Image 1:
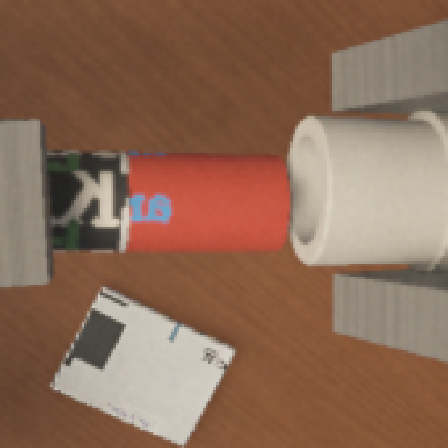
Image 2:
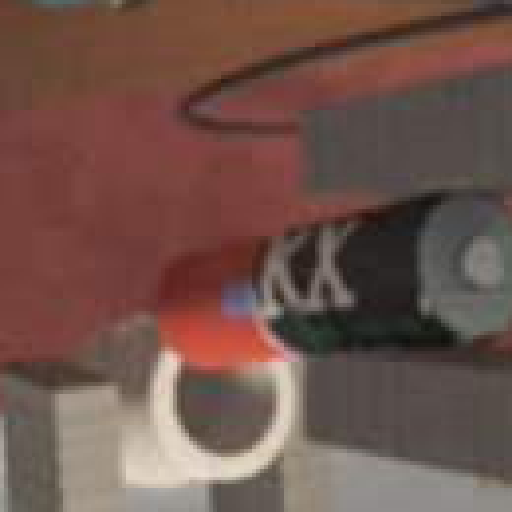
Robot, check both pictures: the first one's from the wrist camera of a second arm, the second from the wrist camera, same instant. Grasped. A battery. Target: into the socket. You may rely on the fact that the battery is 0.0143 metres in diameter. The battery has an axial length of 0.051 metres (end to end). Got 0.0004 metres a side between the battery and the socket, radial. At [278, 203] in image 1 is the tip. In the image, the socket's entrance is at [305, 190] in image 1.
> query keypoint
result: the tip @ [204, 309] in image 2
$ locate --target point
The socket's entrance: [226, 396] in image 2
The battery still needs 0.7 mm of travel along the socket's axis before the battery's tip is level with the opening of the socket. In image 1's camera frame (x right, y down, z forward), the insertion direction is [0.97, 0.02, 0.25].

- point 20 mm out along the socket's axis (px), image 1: [159, 188]
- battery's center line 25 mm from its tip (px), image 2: [319, 290]
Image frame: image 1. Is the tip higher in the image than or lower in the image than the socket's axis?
lower
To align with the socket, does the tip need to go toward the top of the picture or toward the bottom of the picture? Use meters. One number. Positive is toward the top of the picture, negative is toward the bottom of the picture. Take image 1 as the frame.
0.0019
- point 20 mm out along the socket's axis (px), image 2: [318, 392]
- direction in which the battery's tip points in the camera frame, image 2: [-0.45, 0.13, 0.88]
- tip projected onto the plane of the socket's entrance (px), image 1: [283, 203]
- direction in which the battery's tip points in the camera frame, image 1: [0.97, 0.02, 0.25]
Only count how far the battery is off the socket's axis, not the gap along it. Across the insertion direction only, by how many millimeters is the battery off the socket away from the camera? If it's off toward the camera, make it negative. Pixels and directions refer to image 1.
+11.0 mm
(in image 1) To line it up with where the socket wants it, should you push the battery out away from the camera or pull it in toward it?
Pull in
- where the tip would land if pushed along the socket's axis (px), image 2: [201, 309]
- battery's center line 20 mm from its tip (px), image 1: [143, 202]
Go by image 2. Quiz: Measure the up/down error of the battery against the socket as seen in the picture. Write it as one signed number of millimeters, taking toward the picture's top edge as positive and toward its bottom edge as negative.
+10.9 mm
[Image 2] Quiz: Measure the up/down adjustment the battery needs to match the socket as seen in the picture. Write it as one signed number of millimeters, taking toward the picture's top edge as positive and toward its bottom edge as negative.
-10.9 mm
